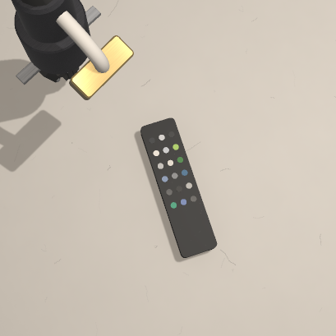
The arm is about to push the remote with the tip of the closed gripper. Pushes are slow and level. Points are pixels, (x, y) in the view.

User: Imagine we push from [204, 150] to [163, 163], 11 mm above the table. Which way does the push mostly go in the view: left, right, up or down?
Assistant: left

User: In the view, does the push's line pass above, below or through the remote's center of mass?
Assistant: Above it

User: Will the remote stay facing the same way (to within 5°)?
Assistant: No.
